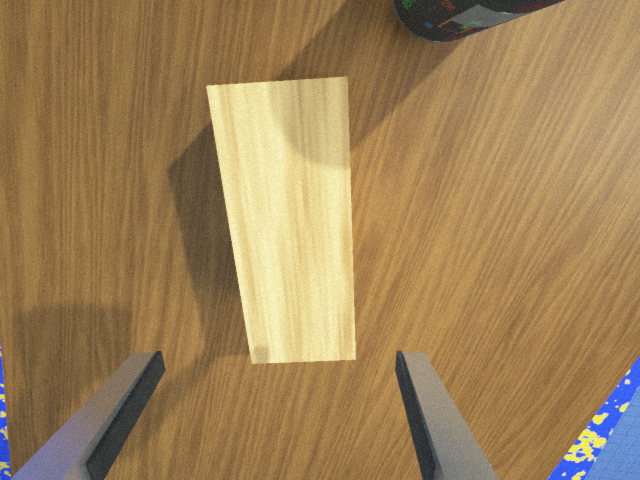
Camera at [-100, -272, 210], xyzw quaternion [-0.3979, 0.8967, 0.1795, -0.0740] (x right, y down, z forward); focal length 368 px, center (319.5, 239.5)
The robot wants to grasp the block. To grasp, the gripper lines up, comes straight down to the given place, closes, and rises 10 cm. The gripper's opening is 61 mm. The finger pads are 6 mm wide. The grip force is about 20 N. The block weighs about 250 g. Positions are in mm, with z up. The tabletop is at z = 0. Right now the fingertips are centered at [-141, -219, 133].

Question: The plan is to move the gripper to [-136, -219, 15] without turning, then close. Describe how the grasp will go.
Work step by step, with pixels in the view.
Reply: Open fingertips: [241, 210] and [351, 210]
Their height above the table: 15 mm
Way in: clear.
The fingers overlap it by 48 mm from their tips.
Width at the pads: 51 mm
Once gripped, the pads press on it head-on.
Weight: about 250 g
Center of mass: [297, 219], 1 mm horizontally from the middle of where it's gripped
The pads can hold that.
Answer: It's held firmly, and lifts cleanly.
